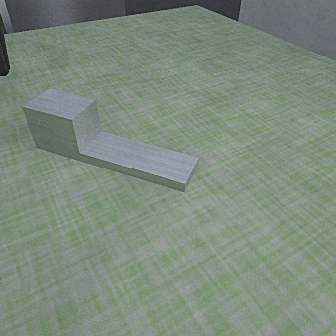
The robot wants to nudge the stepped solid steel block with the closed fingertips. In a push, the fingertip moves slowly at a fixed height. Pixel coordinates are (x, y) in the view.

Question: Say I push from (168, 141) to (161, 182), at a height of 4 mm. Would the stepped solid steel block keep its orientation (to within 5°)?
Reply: No
